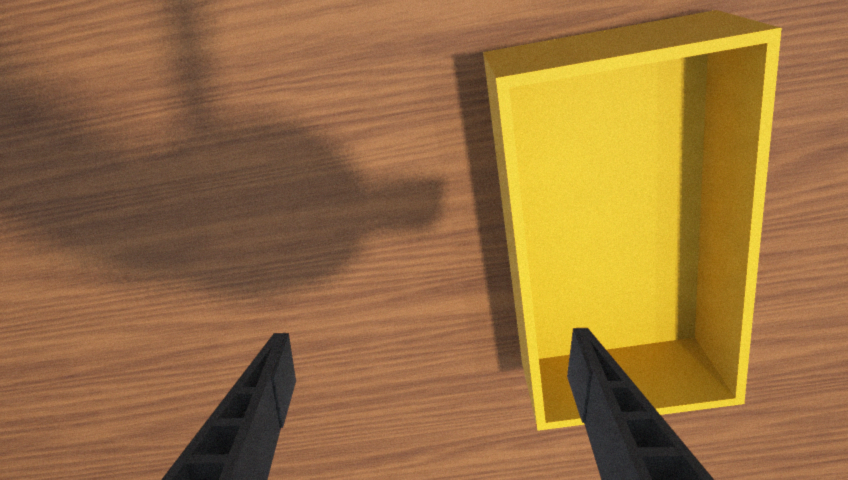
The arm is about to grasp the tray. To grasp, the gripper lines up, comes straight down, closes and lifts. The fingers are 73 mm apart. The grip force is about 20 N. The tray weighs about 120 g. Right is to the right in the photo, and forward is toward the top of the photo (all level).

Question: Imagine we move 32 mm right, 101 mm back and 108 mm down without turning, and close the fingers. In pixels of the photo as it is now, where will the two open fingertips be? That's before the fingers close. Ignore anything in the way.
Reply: (418, 380) and (563, 378)

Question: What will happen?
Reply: A finger hits the tray on the way in.
